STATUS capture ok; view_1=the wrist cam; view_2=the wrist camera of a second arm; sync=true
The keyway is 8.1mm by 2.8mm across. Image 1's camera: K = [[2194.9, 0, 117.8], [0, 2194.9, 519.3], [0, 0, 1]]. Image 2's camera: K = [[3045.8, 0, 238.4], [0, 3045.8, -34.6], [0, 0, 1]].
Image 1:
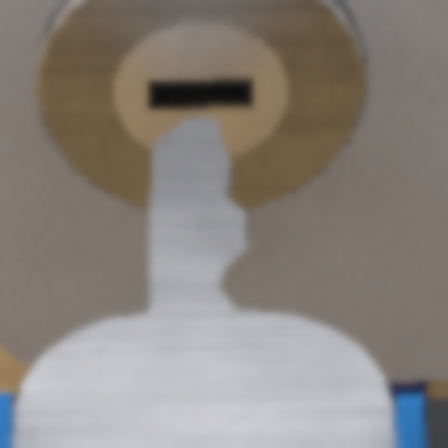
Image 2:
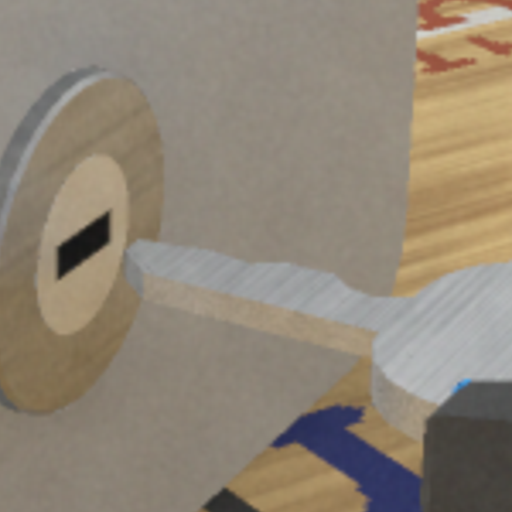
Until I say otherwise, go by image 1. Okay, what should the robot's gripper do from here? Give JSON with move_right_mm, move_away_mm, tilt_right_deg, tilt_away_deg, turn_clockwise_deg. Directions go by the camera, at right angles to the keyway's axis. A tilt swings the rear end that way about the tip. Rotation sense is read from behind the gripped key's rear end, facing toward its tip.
{"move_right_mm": -0.1, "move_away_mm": -0.1, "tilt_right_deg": 0, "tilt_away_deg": 0, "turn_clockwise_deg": 0}
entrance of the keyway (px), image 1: (200, 93)
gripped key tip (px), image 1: (201, 128)
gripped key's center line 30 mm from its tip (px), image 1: (203, 417)
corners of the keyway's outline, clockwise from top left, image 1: (147, 80), (253, 77), (253, 107), (148, 109)
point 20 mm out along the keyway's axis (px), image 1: (201, 272)
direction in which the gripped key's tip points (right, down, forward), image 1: [0.02, -0.76, 0.65]
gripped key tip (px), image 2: (131, 258)
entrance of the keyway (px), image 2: (83, 244)
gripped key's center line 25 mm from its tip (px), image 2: (448, 337)
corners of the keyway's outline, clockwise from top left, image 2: (55, 246), (110, 207), (110, 242), (54, 282)
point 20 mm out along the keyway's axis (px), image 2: (330, 306)
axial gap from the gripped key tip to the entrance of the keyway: 4.0 mm
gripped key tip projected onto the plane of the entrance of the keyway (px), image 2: (83, 246)
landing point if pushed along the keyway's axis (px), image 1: (201, 95)
